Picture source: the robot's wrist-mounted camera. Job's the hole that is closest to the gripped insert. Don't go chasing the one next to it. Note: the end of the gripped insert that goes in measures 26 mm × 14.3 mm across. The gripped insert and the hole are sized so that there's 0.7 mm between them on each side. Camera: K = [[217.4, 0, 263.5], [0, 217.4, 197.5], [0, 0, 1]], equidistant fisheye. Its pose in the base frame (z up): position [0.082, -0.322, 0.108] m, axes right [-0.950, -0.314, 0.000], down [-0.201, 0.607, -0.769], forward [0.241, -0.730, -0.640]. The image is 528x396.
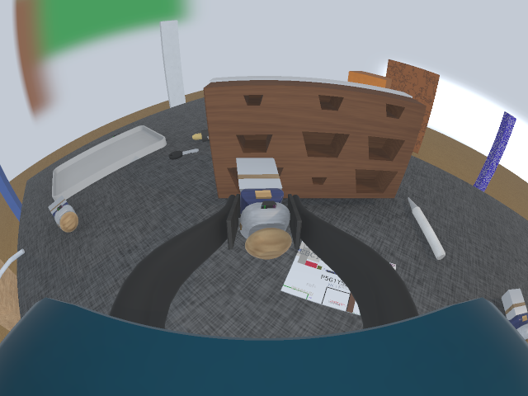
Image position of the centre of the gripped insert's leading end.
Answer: (253, 165)

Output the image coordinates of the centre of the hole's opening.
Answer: (254, 143)

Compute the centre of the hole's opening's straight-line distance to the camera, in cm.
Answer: 17.1 cm

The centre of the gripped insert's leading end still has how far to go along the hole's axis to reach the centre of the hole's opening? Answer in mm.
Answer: 23.8 mm

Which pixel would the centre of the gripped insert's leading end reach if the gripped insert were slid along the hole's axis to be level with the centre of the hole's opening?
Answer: (255, 149)

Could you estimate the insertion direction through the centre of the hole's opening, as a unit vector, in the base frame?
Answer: [0.31, -0.95, 0.00]

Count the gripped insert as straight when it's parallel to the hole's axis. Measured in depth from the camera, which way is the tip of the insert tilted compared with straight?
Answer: Toward the camera

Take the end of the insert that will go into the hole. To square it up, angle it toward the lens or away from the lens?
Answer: Away from the lens

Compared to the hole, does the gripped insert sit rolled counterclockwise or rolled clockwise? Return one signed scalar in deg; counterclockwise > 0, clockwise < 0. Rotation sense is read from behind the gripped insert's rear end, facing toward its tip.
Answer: -8

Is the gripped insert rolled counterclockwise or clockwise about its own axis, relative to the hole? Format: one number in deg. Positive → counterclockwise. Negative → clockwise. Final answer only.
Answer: -8

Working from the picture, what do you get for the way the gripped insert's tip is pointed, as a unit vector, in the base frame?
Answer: [0.45, -0.87, 0.21]

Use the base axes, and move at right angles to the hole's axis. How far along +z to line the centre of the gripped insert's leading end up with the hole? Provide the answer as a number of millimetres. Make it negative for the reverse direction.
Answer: 5.1

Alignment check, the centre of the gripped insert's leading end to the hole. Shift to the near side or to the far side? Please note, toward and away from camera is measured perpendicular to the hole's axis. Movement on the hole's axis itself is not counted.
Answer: Near side
